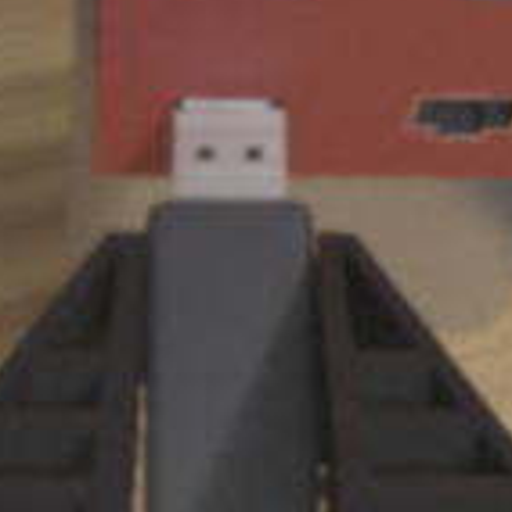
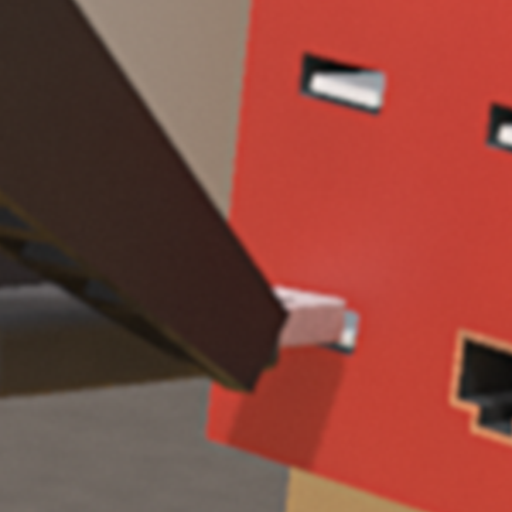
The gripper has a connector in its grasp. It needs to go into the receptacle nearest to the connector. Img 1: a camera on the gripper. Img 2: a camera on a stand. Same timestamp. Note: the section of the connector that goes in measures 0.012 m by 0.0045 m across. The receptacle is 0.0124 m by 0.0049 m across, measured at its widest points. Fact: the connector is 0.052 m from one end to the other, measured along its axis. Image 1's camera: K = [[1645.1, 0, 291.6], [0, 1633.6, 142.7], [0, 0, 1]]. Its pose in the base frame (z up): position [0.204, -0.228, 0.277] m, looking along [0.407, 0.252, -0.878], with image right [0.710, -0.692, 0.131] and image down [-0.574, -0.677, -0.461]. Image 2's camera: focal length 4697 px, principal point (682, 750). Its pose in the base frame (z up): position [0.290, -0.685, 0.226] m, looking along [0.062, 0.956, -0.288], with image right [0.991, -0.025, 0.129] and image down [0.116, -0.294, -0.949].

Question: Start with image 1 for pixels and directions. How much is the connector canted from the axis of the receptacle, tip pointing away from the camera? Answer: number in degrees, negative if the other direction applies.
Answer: 0
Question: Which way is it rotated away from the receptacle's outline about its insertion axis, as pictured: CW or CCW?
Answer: CCW
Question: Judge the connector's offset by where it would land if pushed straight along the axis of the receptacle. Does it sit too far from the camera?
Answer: No.
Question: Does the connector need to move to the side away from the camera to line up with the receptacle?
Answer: Yes
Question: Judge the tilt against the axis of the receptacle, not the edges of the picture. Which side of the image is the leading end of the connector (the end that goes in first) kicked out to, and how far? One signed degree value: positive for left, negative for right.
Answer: -2°
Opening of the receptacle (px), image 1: (227, 111)
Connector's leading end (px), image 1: (229, 117)
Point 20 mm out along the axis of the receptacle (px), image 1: (236, 276)
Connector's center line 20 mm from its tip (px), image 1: (230, 284)
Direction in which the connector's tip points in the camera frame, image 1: [-0.03, -0.89, 0.46]
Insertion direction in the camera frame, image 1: [-0.06, -0.89, 0.46]
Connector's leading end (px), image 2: (307, 313)
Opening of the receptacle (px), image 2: (314, 322)
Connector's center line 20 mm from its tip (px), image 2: (174, 326)
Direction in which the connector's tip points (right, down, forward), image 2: [0.65, -0.14, 0.74]
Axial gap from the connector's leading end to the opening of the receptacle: 1 mm
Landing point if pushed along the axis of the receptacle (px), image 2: (315, 312)
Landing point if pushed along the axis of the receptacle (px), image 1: (228, 107)
